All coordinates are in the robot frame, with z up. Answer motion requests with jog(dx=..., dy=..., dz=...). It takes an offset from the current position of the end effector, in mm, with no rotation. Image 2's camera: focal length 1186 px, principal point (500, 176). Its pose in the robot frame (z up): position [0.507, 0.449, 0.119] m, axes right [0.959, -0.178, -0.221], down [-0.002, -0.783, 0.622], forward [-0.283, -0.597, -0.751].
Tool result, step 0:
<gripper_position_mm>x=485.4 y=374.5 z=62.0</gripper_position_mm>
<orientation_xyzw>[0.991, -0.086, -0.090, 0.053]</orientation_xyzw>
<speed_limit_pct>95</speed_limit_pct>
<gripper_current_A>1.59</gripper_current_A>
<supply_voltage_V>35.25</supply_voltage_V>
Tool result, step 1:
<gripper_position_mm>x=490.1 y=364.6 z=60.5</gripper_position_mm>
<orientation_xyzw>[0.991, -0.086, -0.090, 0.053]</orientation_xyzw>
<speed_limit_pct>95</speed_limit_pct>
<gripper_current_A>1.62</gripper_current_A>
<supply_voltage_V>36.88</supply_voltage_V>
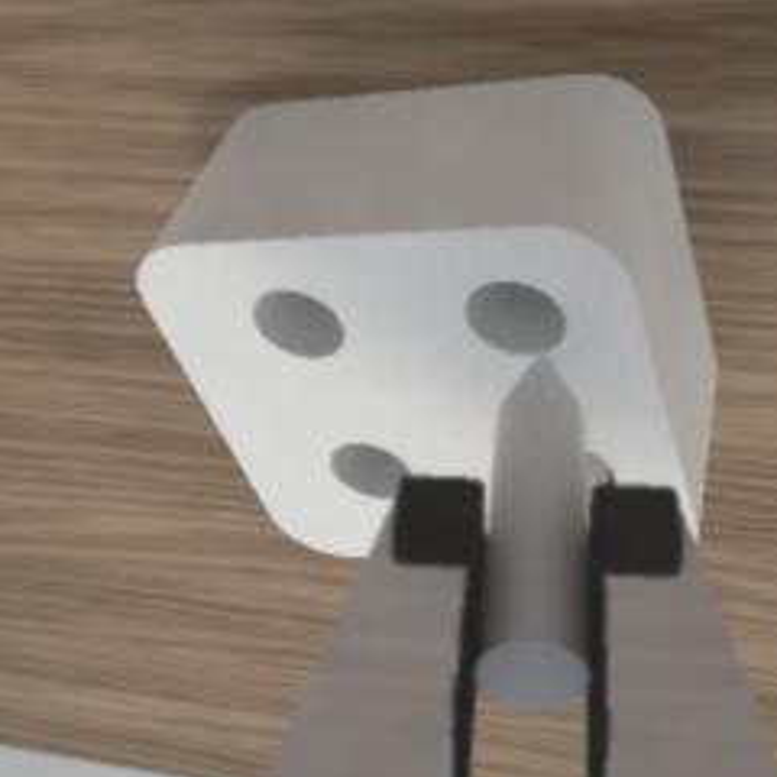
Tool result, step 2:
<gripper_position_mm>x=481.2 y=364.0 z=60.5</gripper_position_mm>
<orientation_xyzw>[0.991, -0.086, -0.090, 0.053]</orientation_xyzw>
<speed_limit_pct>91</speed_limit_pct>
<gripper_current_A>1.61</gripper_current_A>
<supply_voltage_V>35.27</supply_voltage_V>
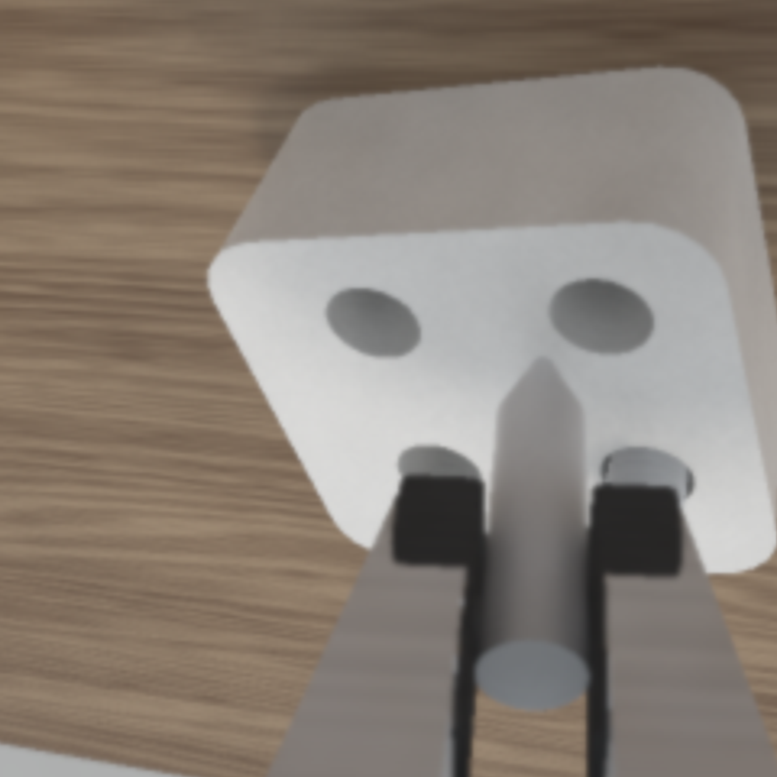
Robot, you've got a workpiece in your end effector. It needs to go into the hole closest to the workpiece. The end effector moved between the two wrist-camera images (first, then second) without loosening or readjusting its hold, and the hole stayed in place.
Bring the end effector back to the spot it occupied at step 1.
jog(dx=8.9, dy=0.6, dz=0.0)
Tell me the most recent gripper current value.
1.61 A
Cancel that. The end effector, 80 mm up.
jog(dx=0.0, dy=0.0, dz=80.0)
